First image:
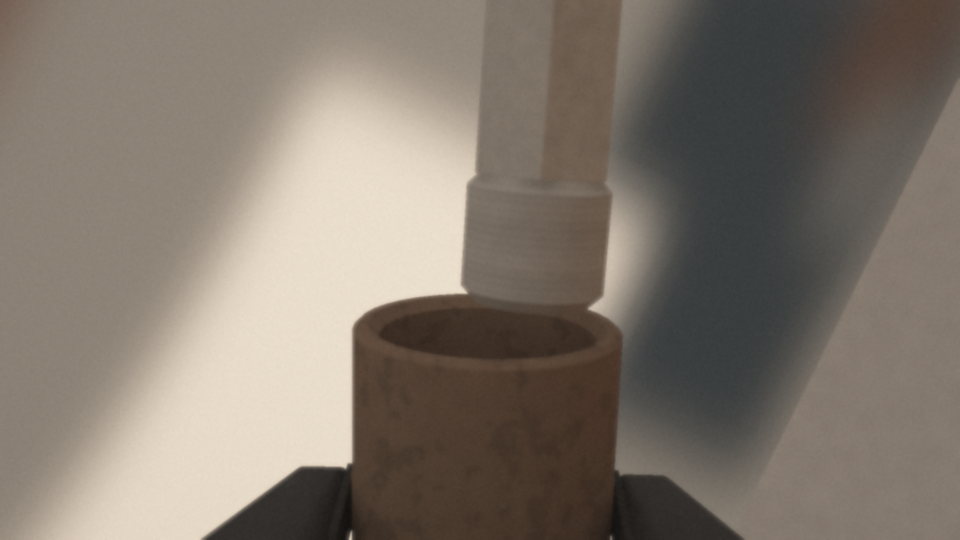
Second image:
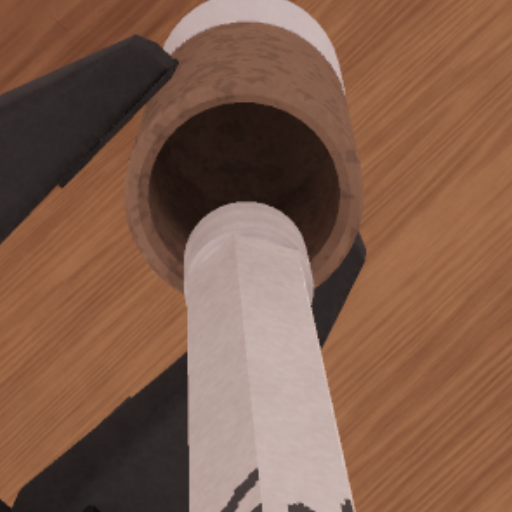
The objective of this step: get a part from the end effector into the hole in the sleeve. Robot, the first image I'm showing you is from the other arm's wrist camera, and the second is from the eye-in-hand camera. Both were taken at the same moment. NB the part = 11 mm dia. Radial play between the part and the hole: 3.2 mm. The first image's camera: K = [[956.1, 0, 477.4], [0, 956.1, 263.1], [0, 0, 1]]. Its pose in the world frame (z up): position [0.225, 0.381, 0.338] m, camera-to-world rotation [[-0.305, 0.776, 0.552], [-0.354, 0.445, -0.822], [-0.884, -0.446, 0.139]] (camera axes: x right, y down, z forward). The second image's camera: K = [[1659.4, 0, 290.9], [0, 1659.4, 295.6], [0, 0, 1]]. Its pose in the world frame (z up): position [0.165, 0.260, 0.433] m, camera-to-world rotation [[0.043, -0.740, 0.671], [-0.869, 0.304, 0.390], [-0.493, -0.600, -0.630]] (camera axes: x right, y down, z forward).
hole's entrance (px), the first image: (487, 323)
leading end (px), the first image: (530, 300)
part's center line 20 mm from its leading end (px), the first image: (551, 34)
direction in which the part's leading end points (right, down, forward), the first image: [-0.06, 0.98, 0.17]
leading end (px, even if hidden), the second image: (245, 257)
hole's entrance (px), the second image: (244, 199)
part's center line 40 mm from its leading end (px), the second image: (267, 445)
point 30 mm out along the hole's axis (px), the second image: (239, 314)
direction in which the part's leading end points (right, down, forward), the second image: [-0.06, -0.34, 0.94]
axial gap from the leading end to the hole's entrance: 3 mm
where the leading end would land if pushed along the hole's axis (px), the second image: (245, 247)
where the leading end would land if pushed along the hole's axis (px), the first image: (529, 336)
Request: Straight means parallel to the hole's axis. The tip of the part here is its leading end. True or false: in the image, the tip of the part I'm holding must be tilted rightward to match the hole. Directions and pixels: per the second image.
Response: True
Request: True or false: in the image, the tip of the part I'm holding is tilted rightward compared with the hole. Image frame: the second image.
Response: False
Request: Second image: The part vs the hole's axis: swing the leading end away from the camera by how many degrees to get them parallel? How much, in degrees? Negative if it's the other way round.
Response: 0
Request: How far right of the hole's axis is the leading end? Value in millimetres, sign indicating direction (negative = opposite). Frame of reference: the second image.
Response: 0
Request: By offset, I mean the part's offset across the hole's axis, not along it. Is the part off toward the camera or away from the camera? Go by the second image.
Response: away from the camera
